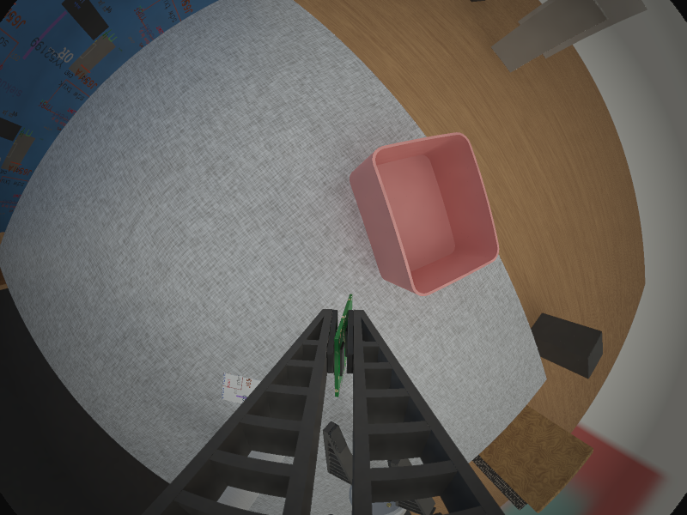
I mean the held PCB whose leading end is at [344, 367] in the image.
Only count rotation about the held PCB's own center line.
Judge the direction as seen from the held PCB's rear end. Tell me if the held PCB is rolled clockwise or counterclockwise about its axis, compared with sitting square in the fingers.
clockwise
